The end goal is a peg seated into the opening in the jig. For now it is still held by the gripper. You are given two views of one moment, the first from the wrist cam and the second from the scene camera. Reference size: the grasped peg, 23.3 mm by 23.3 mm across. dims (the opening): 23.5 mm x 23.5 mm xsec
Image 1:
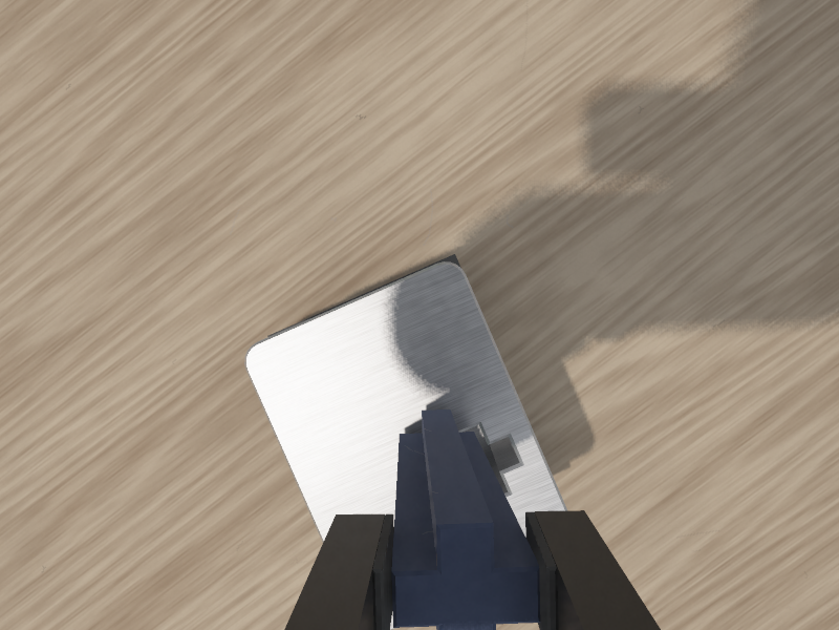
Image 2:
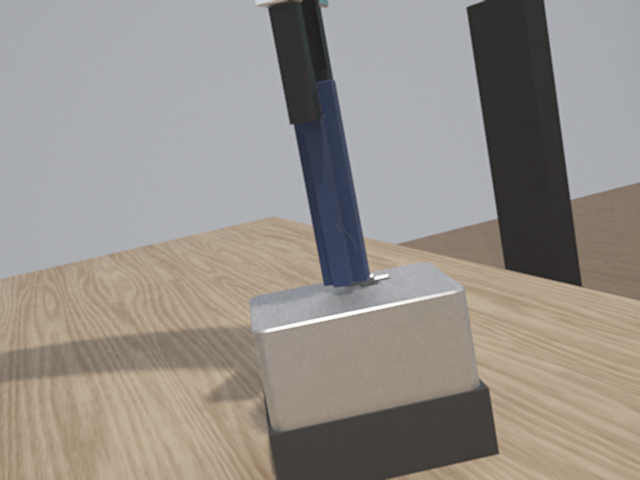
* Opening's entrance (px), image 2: (367, 280)
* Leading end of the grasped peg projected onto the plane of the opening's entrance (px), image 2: (348, 289)
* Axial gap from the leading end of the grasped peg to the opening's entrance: 3.9 mm
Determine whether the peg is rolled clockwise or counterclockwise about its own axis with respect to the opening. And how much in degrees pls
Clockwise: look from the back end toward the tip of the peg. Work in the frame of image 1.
Clockwise, 21.9°
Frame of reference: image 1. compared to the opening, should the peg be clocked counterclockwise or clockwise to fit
counterclockwise
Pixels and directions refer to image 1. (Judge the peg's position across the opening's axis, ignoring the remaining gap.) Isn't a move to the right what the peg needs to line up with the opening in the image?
Yes
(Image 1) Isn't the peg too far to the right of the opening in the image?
No
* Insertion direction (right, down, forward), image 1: [0.02, -0.04, 1.00]
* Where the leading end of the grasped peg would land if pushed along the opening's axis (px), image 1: (436, 443)
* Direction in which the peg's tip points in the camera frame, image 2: [0.18, 0.98, 0.12]
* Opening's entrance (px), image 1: (480, 464)
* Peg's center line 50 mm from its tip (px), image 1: (446, 495)
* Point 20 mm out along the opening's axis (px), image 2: (361, 244)
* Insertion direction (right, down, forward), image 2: [0.18, 0.97, 0.16]
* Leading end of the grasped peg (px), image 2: (347, 281)
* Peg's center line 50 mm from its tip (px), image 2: (329, 187)
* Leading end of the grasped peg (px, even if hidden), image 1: (436, 446)
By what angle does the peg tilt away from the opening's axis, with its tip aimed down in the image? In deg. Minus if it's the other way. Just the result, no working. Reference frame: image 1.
0.8
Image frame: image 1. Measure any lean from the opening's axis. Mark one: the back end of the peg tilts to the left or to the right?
right
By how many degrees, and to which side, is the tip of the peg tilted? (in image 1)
2.2° to the left
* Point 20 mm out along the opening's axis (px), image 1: (485, 483)
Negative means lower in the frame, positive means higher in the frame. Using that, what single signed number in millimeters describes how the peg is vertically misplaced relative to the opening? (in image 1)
+6.8 mm
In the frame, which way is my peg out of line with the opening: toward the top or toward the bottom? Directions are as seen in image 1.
top
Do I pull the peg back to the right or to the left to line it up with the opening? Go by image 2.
right
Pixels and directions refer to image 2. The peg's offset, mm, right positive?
-10.5 mm
